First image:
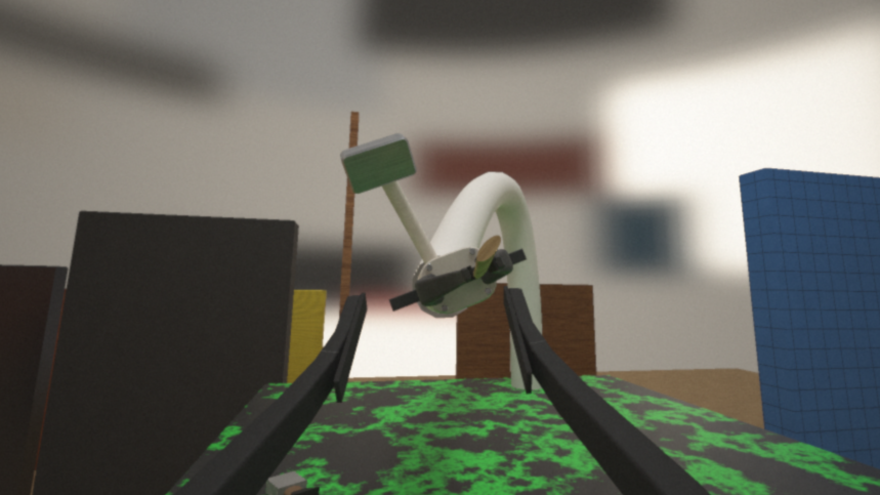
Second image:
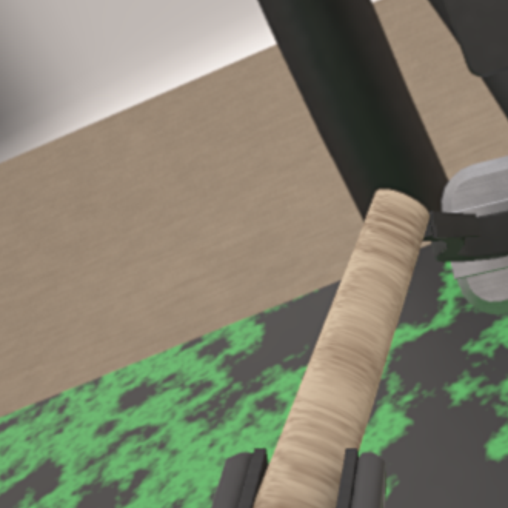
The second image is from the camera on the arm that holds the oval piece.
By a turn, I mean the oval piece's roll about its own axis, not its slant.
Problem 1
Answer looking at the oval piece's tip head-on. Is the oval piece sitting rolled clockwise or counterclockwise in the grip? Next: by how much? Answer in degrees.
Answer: Counterclockwise, 27 deg

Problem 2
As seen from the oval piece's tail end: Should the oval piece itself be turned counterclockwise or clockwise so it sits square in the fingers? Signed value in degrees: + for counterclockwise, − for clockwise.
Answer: 27

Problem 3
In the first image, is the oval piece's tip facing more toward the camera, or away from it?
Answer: Toward
